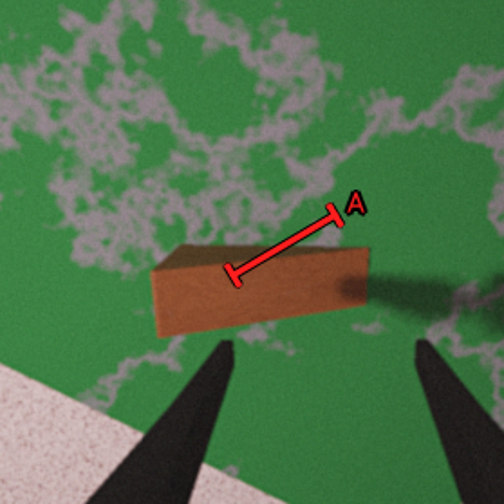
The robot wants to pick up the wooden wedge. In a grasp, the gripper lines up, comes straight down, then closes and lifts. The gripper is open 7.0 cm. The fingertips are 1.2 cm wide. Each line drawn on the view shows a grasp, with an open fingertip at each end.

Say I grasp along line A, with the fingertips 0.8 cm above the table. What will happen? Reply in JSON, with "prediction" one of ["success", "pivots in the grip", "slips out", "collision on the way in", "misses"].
{"prediction": "collision on the way in"}
